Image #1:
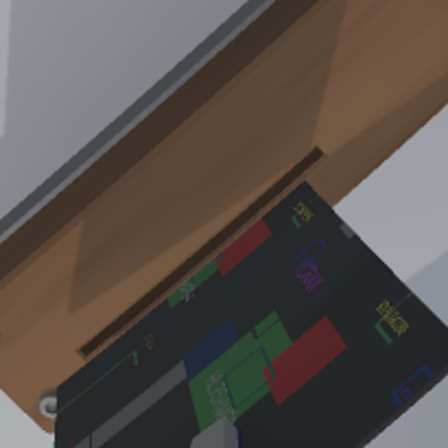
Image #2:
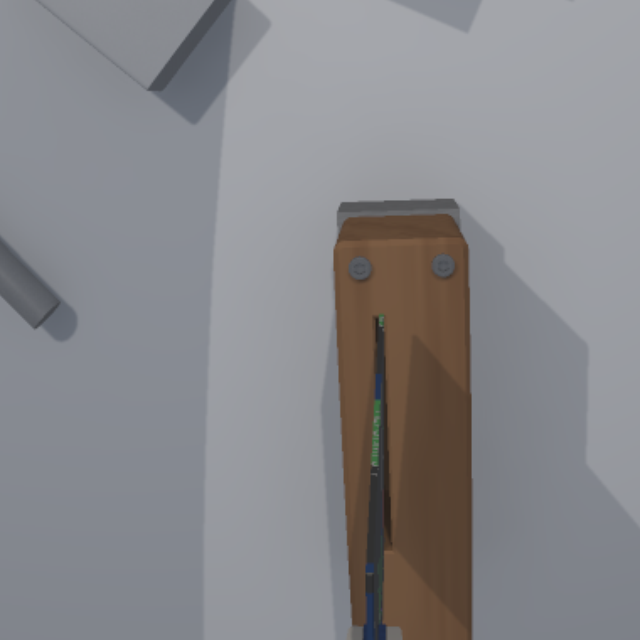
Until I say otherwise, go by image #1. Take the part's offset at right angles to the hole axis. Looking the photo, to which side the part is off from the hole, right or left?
Left

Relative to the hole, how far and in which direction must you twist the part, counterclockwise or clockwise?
Twist it 2° counterclockwise.

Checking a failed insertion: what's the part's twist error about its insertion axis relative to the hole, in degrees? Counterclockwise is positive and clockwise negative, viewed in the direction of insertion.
-2°

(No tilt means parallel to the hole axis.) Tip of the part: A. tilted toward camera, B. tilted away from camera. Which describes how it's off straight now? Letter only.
B

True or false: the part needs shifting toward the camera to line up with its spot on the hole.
True

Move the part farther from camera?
No

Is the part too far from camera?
Yes

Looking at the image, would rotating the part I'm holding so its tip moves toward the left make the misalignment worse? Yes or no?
Yes
